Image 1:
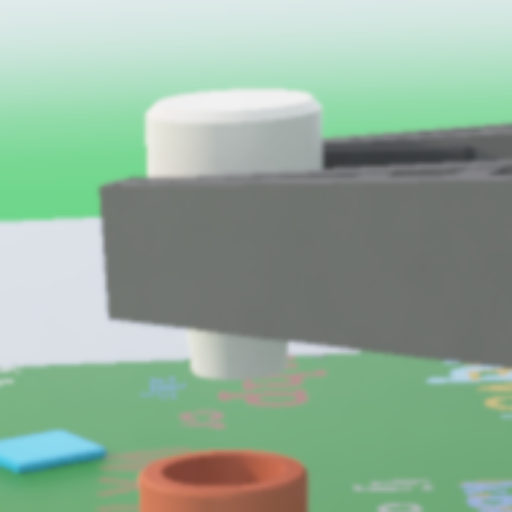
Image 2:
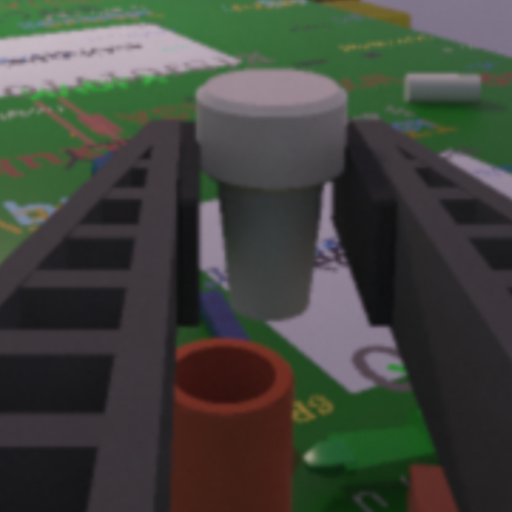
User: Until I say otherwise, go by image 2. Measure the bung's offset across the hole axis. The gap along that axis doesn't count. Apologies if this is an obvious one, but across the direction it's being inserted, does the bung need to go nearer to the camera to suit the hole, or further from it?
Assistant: nearer
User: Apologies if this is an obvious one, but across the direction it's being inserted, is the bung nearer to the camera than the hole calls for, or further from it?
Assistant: further
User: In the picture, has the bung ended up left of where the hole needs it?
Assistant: No
